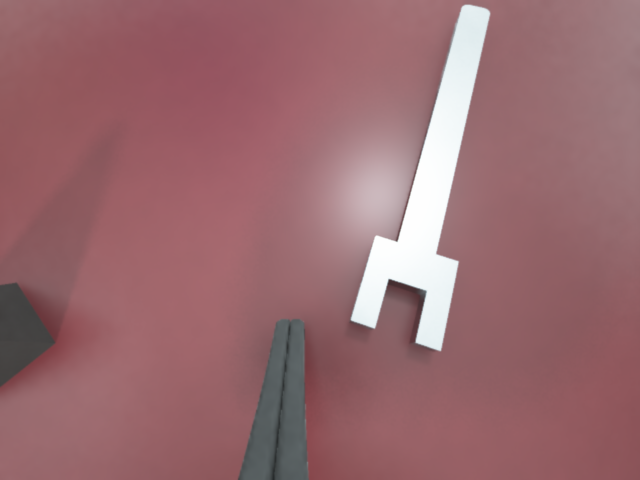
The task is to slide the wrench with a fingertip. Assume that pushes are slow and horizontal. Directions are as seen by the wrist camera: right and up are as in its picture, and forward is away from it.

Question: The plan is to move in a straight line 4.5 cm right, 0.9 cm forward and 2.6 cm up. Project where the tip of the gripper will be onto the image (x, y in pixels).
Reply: (419, 244)

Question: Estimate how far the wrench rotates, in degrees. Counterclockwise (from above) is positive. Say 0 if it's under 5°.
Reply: 14
